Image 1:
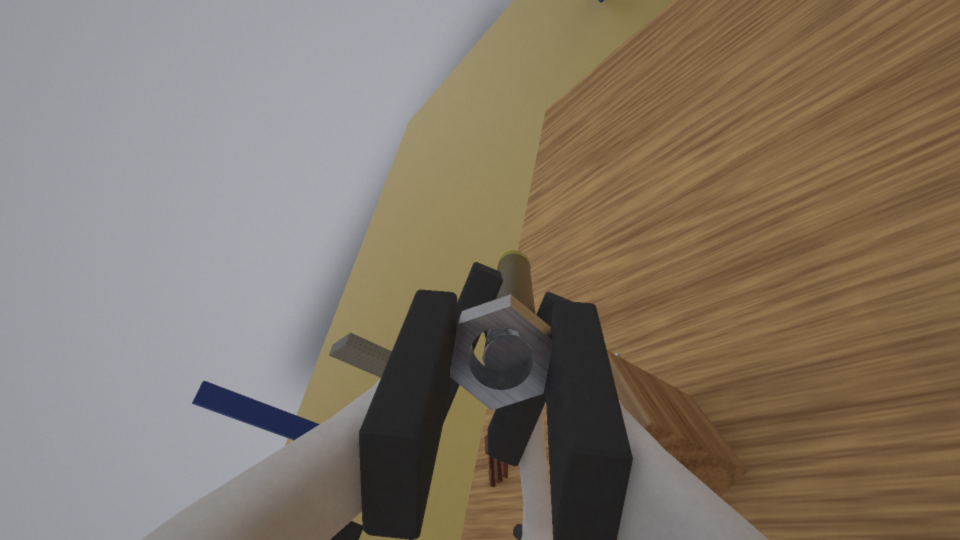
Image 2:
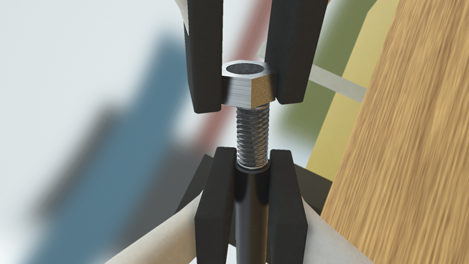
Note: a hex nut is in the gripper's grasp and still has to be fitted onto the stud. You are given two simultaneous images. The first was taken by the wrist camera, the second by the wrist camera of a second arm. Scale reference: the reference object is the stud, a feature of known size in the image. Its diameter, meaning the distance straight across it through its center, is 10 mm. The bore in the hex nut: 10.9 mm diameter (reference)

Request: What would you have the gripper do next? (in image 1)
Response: Shift the hex nut 2 mm right and 3 mm to the far side. Then slide it straight on.
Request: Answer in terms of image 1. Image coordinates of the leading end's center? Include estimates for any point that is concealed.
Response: (501, 342)
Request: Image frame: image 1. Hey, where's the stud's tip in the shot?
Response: (508, 360)
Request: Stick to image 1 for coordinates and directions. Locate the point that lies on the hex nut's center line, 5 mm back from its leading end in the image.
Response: (501, 352)
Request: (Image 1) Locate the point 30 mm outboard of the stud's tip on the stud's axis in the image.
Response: (505, 433)
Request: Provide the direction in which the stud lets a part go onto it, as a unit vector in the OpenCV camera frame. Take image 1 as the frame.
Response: [0.08, -0.15, 0.99]
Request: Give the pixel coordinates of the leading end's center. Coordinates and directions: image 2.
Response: (244, 96)
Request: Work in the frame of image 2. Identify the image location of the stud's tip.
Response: (252, 101)
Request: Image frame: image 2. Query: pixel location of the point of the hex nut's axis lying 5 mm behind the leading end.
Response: (244, 80)
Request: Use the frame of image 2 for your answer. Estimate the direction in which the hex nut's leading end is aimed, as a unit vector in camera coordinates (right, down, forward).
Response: [0.01, 0.87, 0.49]
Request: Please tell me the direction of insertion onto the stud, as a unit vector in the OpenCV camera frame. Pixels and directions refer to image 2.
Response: [0.02, 0.89, 0.46]
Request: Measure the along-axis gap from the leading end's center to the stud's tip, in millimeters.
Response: 0 mm
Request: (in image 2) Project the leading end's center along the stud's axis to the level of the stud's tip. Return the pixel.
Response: (244, 98)
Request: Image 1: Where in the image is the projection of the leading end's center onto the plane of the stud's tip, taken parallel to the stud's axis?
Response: (502, 342)
